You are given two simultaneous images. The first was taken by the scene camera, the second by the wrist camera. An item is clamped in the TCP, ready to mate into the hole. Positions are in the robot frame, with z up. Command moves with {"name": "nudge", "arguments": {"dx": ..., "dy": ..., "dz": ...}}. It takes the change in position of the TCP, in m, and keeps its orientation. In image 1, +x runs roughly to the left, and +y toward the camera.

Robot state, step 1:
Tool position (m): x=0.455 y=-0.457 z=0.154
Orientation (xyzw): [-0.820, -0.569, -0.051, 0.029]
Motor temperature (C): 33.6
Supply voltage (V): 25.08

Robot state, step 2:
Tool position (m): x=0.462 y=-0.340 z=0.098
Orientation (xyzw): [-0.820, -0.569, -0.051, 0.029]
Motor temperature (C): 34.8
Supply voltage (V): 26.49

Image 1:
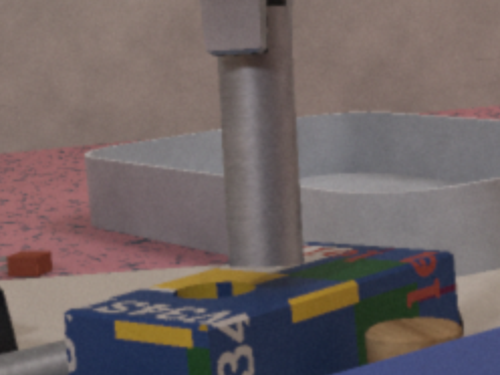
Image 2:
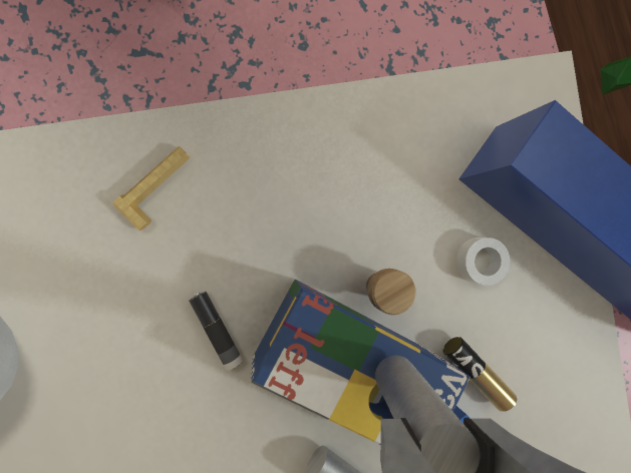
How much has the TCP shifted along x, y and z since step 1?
x=0.007 y=0.117 z=-0.056

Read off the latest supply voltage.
26.49 V

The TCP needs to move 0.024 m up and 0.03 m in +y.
{"name": "nudge", "arguments": {"dx": 0.000, "dy": 0.030, "dz": 0.024}}
